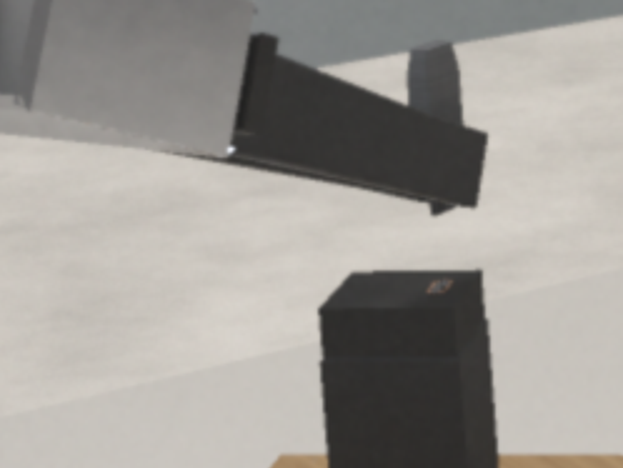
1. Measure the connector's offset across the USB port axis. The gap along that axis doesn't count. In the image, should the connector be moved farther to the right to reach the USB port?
No
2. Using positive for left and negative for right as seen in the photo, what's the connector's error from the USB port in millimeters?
-2.1 mm
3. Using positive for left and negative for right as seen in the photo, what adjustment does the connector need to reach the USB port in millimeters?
+2.1 mm
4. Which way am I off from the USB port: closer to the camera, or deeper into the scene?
Deeper into the scene.
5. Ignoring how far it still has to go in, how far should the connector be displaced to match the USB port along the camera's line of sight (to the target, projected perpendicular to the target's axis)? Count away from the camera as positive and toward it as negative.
-4.5 mm
